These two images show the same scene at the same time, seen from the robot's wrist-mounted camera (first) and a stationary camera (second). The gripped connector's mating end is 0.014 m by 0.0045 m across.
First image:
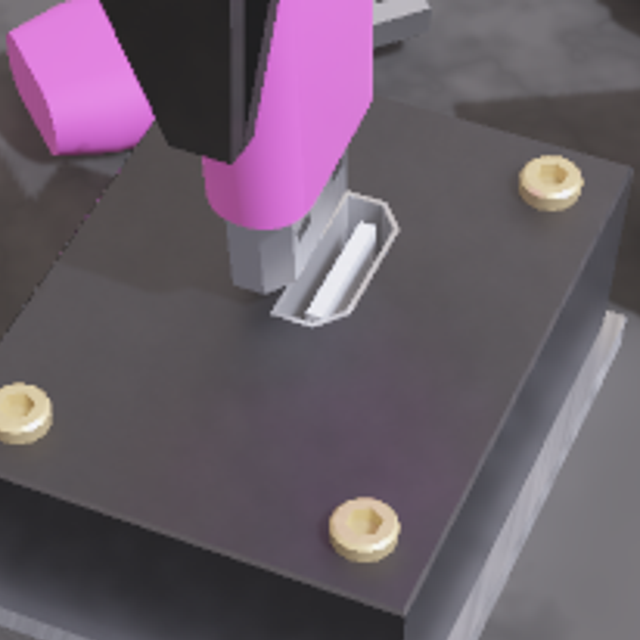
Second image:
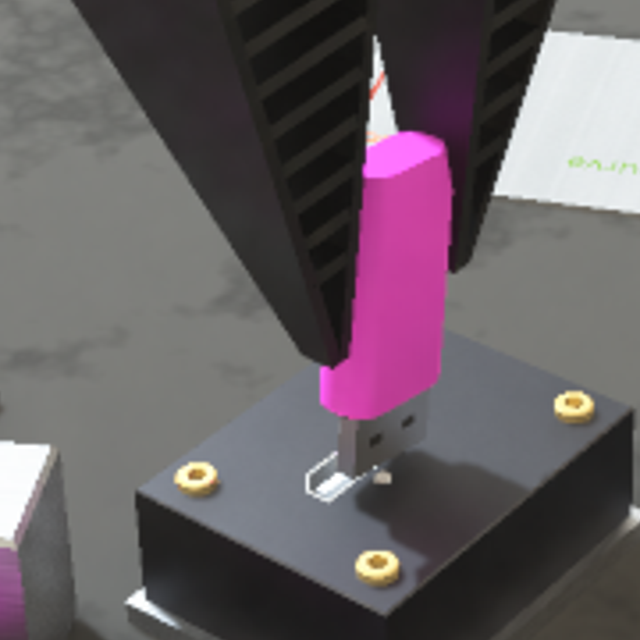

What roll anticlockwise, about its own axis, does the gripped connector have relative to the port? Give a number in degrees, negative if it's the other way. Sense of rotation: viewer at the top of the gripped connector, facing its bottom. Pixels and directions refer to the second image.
-1
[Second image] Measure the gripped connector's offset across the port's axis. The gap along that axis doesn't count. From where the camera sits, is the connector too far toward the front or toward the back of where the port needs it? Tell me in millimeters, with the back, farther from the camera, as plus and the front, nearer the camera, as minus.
-2 mm
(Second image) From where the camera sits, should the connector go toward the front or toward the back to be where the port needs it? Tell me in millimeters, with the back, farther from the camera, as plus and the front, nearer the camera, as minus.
+2 mm
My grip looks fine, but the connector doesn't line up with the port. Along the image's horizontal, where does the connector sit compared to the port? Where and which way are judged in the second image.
To the right of it.
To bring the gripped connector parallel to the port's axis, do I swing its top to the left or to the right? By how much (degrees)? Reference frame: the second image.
5° left
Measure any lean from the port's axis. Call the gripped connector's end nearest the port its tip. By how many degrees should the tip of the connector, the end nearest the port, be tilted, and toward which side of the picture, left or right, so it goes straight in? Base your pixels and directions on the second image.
5° to the right
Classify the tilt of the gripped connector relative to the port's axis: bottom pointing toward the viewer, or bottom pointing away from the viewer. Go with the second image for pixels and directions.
toward
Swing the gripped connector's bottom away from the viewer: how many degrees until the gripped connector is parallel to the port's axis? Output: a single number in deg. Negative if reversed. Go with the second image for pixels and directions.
6
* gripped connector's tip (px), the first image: (296, 228)
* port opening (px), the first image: (341, 261)
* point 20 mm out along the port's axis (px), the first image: (348, 41)
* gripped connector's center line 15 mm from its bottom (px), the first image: (286, 82)
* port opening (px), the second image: (349, 463)
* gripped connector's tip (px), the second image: (376, 454)
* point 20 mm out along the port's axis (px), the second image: (344, 330)
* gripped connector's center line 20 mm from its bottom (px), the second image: (384, 310)
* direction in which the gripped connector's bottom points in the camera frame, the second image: [-0.05, 0.90, 0.44]
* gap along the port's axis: 3 mm
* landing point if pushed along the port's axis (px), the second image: (376, 471)
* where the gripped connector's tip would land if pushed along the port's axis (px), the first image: (296, 255)
